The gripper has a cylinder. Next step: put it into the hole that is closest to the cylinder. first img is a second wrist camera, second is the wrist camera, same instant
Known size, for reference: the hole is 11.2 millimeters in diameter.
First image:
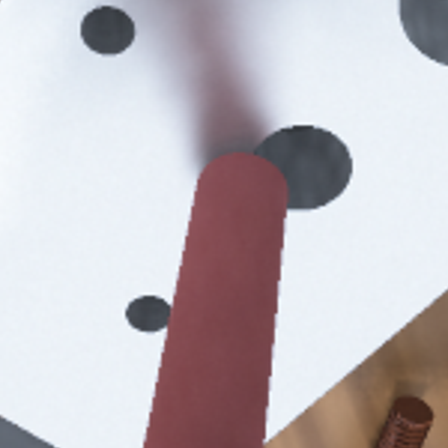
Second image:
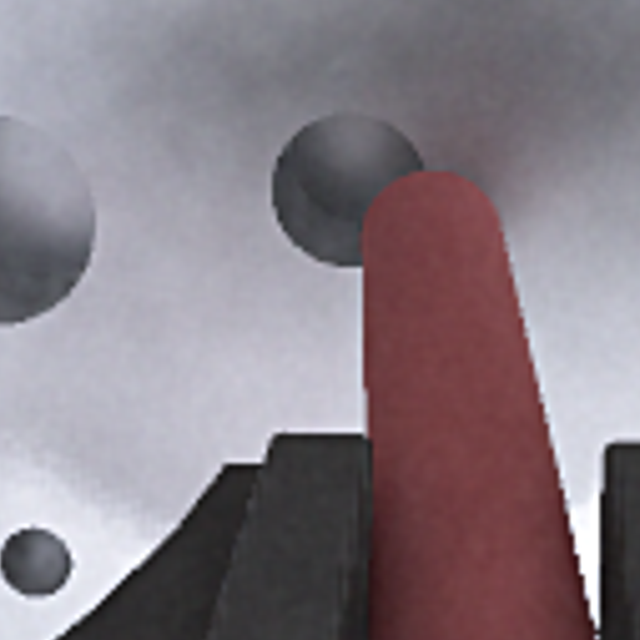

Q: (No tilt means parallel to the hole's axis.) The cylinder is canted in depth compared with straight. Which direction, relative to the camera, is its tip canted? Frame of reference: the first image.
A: Away from the camera

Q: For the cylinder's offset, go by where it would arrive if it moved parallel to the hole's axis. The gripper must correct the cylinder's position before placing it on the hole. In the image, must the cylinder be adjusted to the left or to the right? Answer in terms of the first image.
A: To the right

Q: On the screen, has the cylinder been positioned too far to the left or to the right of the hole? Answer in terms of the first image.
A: It has been positioned too far to the left.

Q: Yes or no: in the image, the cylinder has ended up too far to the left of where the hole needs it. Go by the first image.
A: Yes

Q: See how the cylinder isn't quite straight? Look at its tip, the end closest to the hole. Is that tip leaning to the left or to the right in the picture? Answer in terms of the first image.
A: Right

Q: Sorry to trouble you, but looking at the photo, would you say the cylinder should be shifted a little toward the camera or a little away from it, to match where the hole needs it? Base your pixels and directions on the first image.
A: toward

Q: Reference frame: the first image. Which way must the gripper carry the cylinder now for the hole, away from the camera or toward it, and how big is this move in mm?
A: Toward the camera, 1.4 mm.

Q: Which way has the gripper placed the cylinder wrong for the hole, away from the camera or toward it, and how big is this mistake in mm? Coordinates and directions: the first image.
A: Away from the camera, 1.4 mm.
